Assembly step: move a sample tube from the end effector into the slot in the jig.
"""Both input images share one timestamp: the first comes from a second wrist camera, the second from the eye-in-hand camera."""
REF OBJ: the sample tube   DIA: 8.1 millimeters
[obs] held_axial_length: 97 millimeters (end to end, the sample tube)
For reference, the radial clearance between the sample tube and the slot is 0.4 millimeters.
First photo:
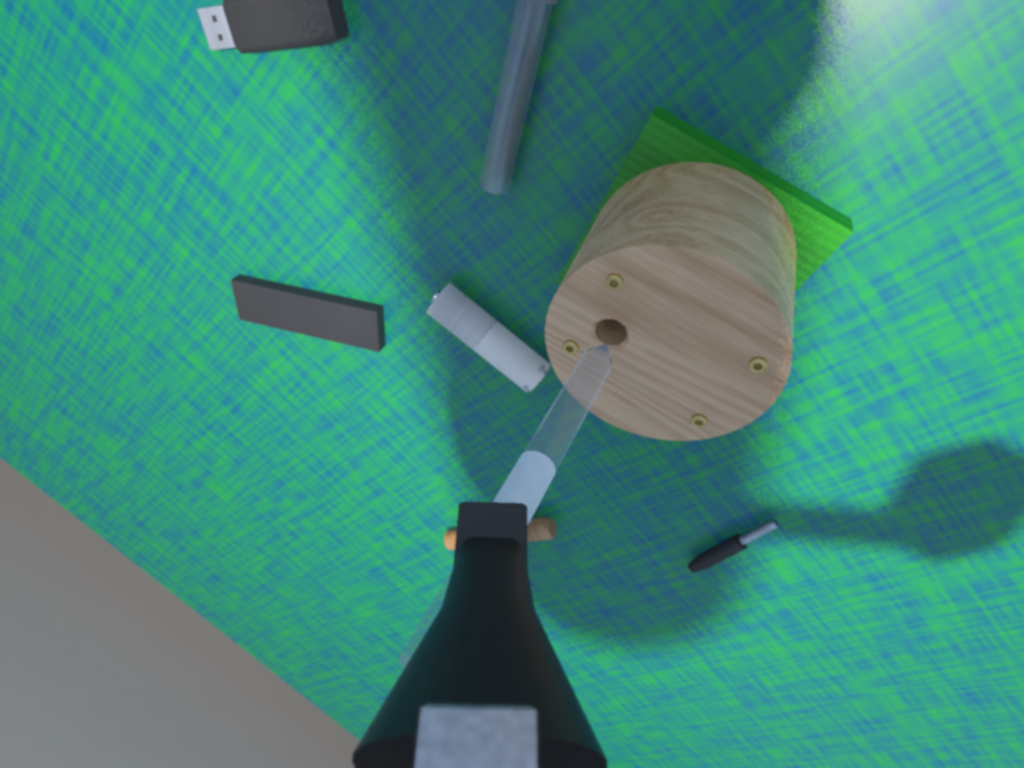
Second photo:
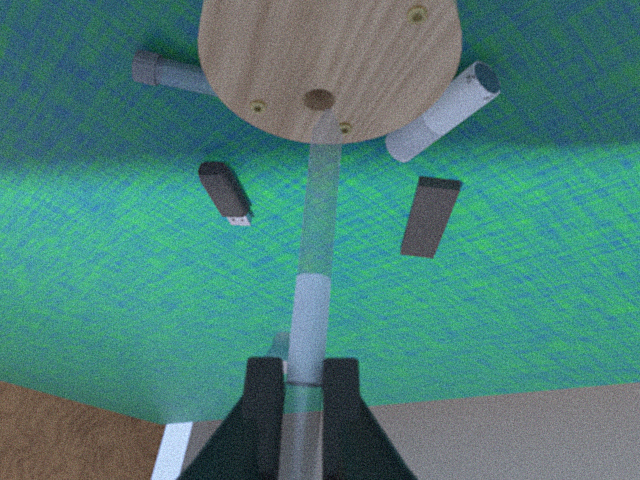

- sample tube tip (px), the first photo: [605, 347]
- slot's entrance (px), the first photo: [610, 334]
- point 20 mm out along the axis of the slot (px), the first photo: [591, 381]
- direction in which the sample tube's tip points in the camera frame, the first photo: [0.41, -0.56, 0.72]
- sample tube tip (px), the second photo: [329, 110]
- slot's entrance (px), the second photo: [319, 102]
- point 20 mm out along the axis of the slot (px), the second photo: [318, 162]
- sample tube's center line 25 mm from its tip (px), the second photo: [321, 191]
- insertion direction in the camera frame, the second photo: [0.01, -0.89, 0.46]
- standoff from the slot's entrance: 2 mm
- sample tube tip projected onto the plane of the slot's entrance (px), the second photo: [329, 103]
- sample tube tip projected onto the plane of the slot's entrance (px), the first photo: [607, 341]
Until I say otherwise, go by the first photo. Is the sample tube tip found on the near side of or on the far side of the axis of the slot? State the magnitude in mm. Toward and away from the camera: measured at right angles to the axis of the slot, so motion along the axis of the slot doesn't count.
3 mm to the far side
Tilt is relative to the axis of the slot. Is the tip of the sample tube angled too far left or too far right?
Too far right
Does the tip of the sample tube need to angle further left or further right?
Further left
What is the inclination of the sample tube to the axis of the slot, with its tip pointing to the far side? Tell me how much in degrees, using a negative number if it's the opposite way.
+3
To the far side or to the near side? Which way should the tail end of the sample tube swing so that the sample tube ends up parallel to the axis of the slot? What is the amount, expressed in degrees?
3 degrees to the far side
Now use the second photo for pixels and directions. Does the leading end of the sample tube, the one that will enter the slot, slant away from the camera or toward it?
toward
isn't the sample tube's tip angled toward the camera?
yes
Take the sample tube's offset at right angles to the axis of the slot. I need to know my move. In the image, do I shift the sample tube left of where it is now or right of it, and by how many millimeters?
Left of it, 3 mm
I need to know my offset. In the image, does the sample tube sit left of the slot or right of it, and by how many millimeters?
Right of it, 3 mm
